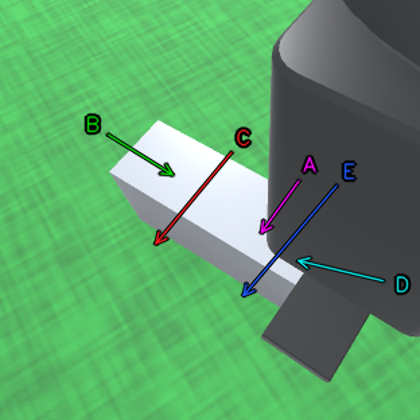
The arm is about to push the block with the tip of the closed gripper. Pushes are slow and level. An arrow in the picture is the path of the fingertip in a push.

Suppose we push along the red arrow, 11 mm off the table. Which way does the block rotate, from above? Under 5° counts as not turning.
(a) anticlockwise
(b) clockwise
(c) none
a
